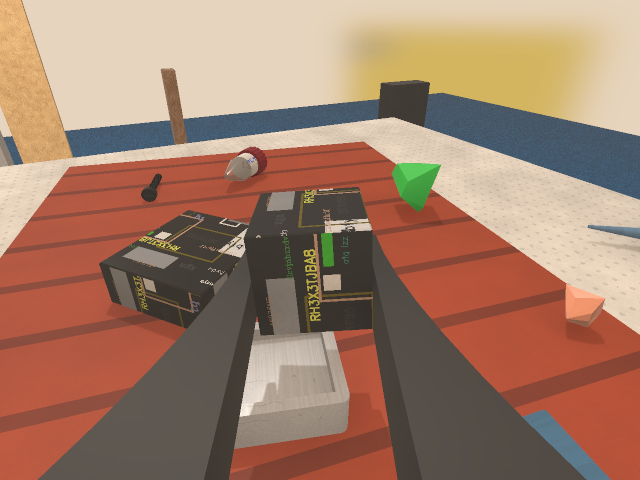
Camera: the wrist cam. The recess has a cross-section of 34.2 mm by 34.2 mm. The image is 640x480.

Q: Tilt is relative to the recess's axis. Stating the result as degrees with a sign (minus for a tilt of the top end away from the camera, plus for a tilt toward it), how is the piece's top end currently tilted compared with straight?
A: -4°
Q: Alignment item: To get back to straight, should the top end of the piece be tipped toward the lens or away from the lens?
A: The top end should be tipped 4° toward the lens.
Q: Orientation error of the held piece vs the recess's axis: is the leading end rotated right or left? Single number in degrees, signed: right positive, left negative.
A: 4
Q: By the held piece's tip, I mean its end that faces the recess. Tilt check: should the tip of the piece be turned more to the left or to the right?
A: left
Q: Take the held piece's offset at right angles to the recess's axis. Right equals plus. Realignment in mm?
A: -12.8 mm
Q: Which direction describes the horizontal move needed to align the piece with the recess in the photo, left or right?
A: Left
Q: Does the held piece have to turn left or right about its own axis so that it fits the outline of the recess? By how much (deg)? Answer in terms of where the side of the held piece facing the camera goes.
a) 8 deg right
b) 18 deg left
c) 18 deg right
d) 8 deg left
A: a
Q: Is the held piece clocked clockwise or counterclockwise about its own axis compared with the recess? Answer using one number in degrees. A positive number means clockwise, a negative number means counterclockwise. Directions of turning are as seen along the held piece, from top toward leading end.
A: 8
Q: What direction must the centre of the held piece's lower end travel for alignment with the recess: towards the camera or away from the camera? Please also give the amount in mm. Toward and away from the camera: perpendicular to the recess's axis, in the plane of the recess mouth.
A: 1.9 mm away
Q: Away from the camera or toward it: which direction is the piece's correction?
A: Away from the camera.
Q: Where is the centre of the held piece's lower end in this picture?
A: (316, 299)
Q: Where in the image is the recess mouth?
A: (282, 359)
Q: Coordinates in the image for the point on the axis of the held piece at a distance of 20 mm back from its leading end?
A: (312, 246)
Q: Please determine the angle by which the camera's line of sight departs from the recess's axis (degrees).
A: 42
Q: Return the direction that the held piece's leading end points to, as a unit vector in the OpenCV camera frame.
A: [0.07, 0.90, 0.44]
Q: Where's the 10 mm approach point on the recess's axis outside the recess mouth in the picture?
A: (280, 339)
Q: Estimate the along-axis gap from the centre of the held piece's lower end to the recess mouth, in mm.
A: 29.2
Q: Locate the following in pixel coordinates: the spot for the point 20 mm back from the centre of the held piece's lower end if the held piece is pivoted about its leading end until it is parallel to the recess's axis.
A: (316, 248)
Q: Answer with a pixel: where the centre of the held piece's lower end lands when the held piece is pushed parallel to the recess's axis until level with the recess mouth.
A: (316, 361)
